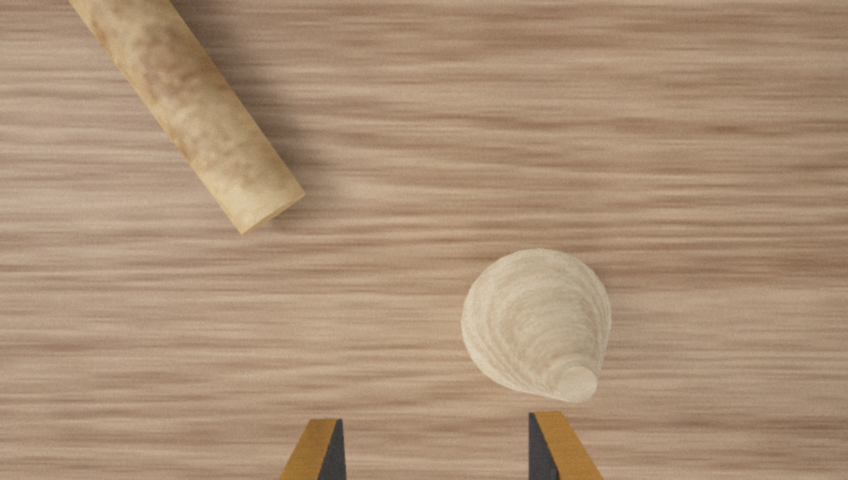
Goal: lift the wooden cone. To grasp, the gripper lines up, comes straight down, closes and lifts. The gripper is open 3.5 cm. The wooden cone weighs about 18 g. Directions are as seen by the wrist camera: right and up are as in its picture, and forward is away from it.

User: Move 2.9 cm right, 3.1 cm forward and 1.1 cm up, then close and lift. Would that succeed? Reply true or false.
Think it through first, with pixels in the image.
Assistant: Open fingertips: (480, 366) and (618, 361)
Their height above the table: 3.1 cm
Way in: clear.
The fingers overlap it by 1.3 cm from their tips.
Width at the pads: 1.9 cm
Once gripped, the pads press on it about 25° from head-on.
Weight: about 18 g
Center of mass: (546, 337), 0.0 cm horizontally from the middle of where it's gripped
The pads can hold that.
Answer: true
